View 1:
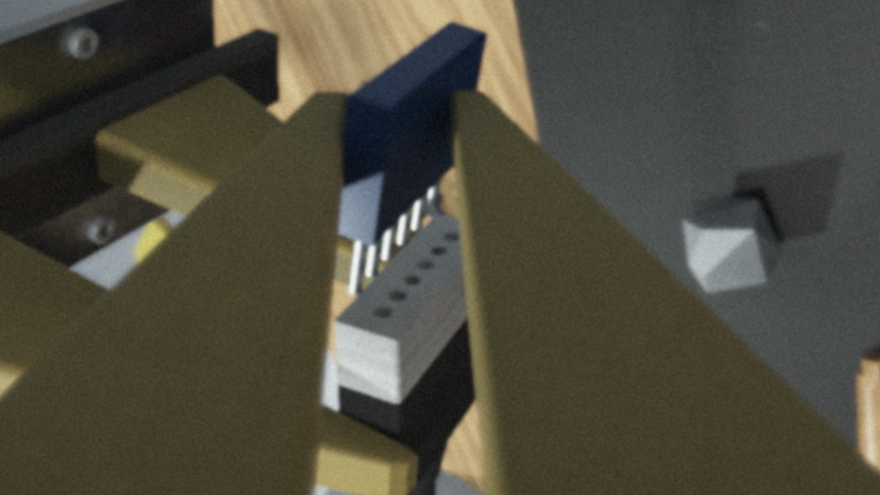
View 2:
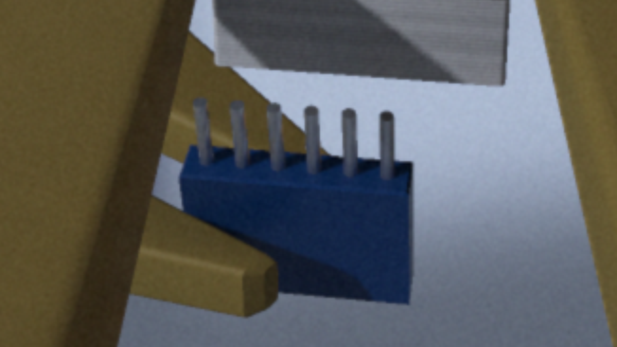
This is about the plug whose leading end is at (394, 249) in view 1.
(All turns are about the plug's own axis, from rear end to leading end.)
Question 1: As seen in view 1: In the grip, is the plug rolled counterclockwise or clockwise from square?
clockwise
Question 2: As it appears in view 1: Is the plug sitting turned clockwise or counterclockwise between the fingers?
clockwise
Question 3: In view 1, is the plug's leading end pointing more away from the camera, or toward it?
away
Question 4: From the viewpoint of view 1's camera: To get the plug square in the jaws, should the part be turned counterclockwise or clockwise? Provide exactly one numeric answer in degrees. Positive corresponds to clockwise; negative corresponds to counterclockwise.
-27
